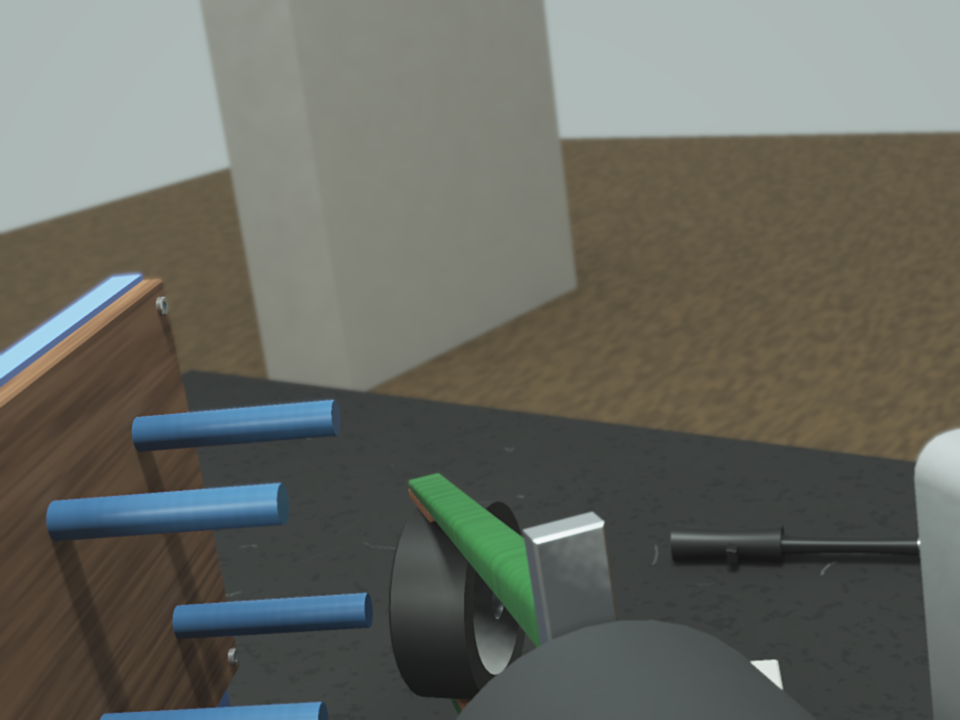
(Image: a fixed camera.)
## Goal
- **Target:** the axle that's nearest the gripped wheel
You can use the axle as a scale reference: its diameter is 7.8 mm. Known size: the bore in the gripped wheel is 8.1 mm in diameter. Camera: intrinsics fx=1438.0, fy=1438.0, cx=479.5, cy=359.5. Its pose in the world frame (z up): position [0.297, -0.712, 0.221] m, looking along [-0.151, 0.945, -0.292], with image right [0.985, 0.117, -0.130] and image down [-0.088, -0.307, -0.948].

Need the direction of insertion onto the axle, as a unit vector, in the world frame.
[-1.00, 0.00, 0.00]
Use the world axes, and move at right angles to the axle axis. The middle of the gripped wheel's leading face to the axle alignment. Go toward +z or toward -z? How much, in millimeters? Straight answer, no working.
0 mm
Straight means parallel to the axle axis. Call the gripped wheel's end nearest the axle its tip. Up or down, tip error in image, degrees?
Up 5.0°
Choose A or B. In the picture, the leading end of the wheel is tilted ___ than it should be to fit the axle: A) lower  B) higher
B
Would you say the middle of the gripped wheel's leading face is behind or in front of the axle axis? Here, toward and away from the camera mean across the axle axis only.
Behind
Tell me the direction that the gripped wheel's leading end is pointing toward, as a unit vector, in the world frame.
[-0.98, 0.20, 0.00]
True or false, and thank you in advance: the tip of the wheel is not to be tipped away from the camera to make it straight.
True
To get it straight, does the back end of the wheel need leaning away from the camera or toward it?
Away from the camera
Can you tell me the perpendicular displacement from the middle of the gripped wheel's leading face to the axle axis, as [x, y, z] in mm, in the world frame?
[0.0, -4.5, 0.1]
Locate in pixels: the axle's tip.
[368, 610]
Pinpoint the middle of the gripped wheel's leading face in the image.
[425, 597]
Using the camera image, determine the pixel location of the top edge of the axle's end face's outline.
[367, 592]
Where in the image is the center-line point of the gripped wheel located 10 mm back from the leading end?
[466, 599]
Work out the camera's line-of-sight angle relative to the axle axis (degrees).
76.2
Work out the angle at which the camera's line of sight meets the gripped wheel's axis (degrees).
68.2
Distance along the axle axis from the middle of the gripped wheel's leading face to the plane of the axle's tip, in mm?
12 mm
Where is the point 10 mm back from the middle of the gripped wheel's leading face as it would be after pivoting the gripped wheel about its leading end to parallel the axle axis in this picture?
[468, 595]
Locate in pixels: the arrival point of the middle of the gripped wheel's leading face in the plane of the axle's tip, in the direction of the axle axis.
[372, 601]
